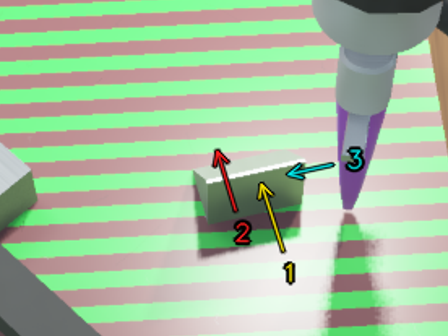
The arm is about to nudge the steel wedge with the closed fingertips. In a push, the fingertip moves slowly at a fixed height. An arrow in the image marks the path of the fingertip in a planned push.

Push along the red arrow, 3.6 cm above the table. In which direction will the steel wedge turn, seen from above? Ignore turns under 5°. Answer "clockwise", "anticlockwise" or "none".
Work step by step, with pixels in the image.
The push goes from (235, 210) to (217, 151).
In the image, it goes mostly up.
The center of mass is at (249, 181). Projected to the push's height, it's at (250, 159).
The push's line passes left of the center of mass.
Pushing up, left of the center of mass, turns it clockwise.
Answer: clockwise
